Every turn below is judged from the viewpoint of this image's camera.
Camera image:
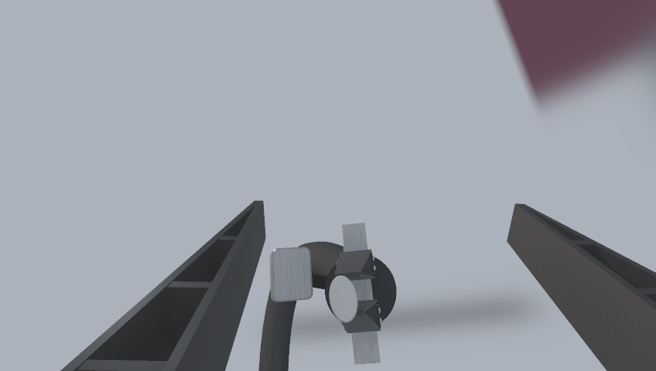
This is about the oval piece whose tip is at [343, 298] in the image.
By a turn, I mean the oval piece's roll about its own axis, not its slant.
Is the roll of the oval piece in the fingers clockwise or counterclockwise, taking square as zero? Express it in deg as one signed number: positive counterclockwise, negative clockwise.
4

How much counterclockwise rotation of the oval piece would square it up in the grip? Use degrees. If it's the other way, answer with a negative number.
-4
